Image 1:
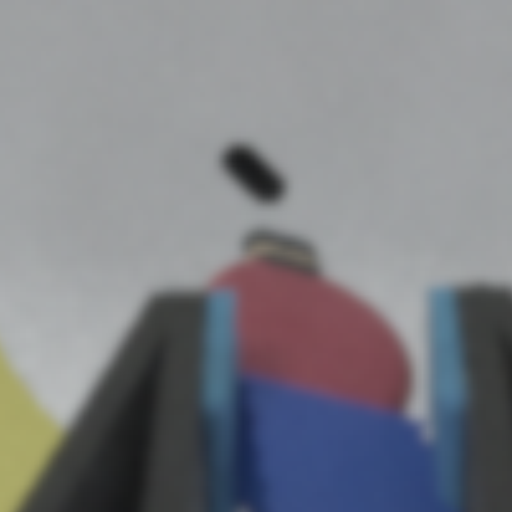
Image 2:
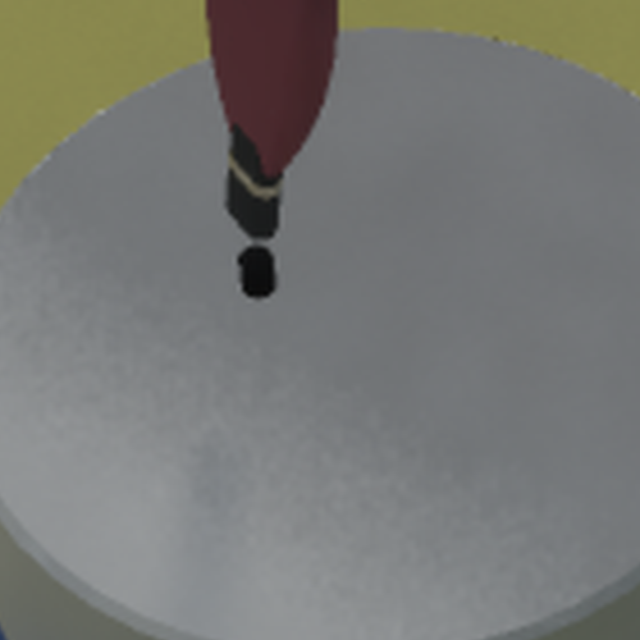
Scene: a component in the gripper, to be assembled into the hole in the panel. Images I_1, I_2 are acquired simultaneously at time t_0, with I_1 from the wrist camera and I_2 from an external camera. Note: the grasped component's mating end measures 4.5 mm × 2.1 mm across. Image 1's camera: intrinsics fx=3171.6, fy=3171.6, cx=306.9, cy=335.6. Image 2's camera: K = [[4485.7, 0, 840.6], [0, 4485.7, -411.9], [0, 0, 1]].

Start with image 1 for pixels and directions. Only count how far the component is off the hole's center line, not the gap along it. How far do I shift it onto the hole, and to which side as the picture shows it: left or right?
2 mm to the left
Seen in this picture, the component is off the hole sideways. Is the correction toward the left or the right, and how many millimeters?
Toward the left, 2 mm
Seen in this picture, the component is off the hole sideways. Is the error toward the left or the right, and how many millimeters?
Toward the right, 2 mm
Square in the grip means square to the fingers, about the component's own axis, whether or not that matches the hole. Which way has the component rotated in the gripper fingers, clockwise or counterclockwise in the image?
Clockwise
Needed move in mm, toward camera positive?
2 mm
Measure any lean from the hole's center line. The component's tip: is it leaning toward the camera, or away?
away
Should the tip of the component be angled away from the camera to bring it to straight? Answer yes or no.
no
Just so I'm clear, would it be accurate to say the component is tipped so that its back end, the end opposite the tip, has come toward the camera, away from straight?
Yes
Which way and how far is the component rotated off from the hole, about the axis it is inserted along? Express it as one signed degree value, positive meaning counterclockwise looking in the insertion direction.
+28°
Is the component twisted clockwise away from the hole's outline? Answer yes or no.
No
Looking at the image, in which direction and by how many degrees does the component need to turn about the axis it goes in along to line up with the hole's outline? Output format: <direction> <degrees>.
clockwise 28
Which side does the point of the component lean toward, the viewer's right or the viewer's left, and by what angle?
The viewer's left, 4°
